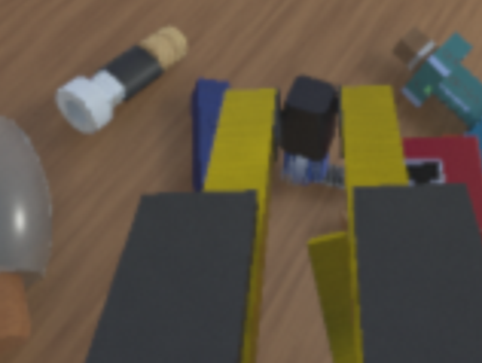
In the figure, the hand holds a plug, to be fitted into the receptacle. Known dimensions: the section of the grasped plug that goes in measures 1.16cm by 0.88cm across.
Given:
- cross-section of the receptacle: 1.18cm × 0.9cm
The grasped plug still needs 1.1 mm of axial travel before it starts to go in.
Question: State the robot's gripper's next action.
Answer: Tilt the plug's tail end 5 degrees to the left, pivoting on its tip. Roll it 20 degrees anticlockwise, as seen from its tail end. Move the plug 0.0343 m to the right and 0.0011 m away from the viewer. Then guide it straight in.
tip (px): (306, 170)
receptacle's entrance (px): (420, 171)
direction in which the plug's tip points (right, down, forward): [-0.08, 0.62, 0.78]
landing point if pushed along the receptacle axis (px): (306, 172)
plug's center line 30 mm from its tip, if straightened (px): (300, 107)
